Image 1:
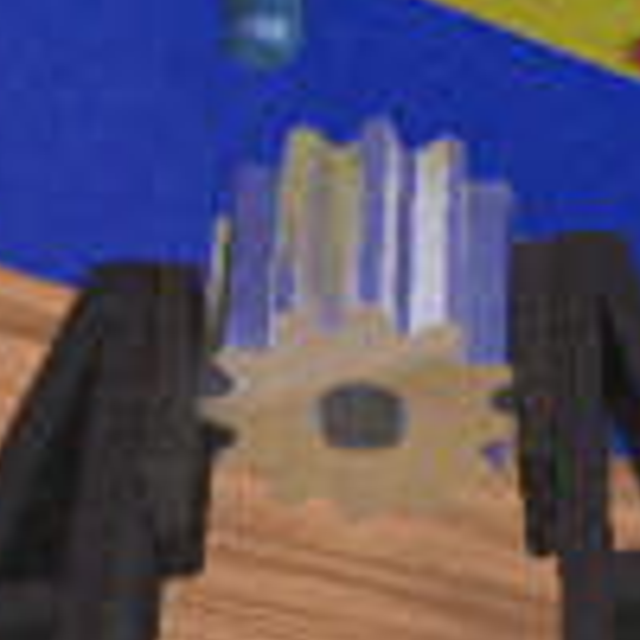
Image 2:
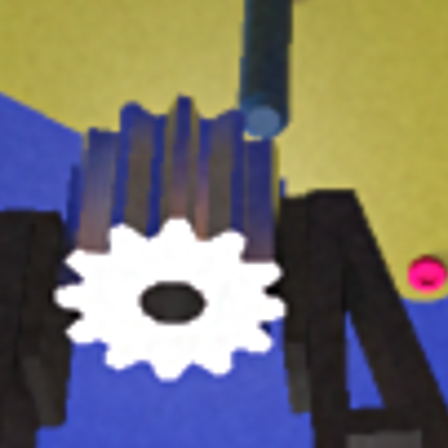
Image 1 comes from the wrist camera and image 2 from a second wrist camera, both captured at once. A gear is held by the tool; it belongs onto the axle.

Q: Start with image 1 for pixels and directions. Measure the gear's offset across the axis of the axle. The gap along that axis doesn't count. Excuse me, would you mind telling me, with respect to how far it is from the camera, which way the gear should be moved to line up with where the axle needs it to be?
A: Nearer the camera
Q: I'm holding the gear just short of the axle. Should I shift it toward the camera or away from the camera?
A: I should shift it toward the camera.
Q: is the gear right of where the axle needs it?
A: yes
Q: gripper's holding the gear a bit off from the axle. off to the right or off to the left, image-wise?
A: to the right
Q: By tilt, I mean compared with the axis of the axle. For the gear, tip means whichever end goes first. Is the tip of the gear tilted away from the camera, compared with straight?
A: Yes
